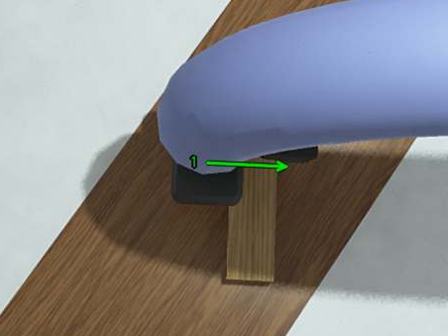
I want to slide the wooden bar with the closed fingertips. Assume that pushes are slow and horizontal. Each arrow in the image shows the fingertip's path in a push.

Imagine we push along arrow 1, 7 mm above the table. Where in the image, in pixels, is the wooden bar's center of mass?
[251, 211]

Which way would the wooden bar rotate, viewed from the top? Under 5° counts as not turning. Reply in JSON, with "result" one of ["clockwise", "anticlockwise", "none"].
{"result": "clockwise"}
